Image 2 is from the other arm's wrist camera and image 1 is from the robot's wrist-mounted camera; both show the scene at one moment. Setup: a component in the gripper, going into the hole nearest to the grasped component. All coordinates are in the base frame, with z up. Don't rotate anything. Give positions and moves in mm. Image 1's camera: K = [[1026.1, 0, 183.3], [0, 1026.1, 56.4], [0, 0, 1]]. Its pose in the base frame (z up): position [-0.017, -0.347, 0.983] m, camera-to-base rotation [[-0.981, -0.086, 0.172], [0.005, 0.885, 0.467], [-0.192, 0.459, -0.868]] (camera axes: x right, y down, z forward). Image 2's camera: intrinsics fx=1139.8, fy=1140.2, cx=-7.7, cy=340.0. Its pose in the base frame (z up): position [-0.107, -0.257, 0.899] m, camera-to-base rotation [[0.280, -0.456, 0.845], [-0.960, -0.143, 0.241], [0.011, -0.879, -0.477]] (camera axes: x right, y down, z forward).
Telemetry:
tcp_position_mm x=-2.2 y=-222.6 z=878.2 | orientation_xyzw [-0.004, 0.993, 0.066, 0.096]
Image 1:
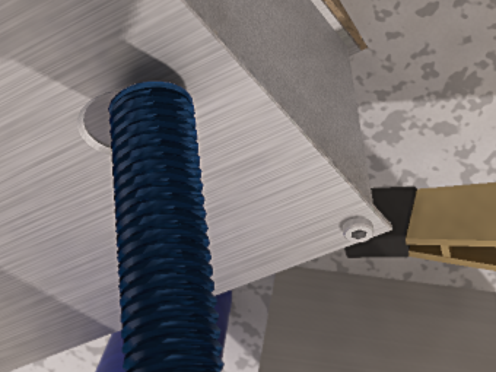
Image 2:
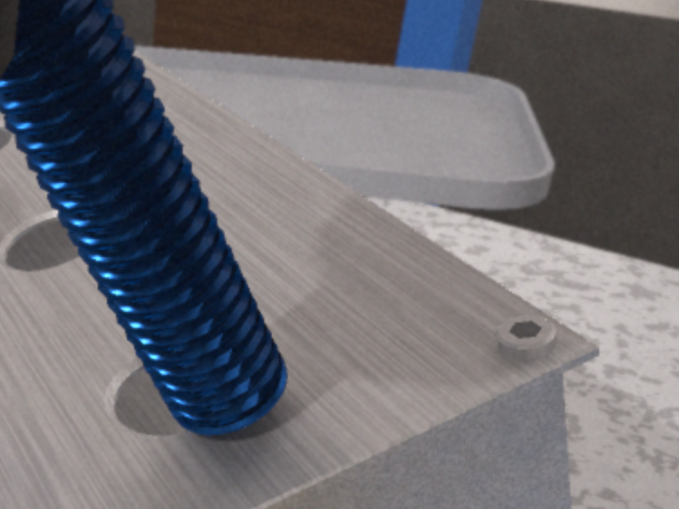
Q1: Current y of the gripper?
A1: -222.6
